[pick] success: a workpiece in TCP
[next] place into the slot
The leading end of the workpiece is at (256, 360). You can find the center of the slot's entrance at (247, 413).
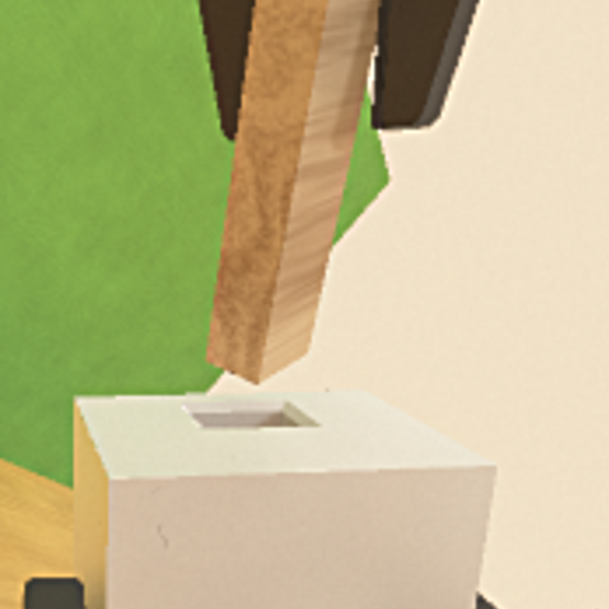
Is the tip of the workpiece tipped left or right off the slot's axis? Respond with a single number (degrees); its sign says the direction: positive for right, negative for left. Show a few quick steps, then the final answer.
Tip at (256, 360)
50 mm back along its center line: (317, 18)
If it were straight, that would be at (280, 22)
The difference has a component of 34.4 px right
At about 7.71 px/mm, that's 34.4 / 7.71 = 4.5 mm
Its tail end leans asin(4.5 / 50) = 5° that way, so its tip points left
Answer: -5
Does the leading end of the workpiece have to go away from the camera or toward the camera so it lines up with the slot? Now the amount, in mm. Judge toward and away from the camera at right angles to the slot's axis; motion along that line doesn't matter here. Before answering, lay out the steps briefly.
Tip at (256, 360), slot at (247, 413)
Gap along the axis ≈ 8.4 mm
Pushed straight in, it lands at (253, 410)
Its miss has a component of 4.2 px away from the camera
Scale that way ≈ 1.77 px/mm
Offset = 4.2 / 1.77 = 2.4 mm
Answer: toward, 2.4 mm
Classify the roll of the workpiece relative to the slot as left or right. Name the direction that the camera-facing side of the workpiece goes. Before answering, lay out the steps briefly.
Across its tip, its midline runs from (234, 350) to (280, 370)
Matched to the slot, that would run from (248, 347) to (265, 373)
So it's rolled about 38° right
Answer: right
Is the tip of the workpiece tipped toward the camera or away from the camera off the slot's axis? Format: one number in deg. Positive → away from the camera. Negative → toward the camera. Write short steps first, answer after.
If it were straight, the workpiece would be seen about 77° from end-on
It's seen about 61° from end-on
Its tail end leans 77 - 61 = 16° toward the camera, so its tip points away from the camera
Answer: 16
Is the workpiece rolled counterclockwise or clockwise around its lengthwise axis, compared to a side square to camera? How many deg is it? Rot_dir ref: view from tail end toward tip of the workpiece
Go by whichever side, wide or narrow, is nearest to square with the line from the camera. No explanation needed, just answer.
clockwise, 29°
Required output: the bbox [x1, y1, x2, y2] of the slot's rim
[189, 402, 308, 426]
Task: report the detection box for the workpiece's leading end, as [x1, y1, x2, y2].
[210, 337, 302, 385]
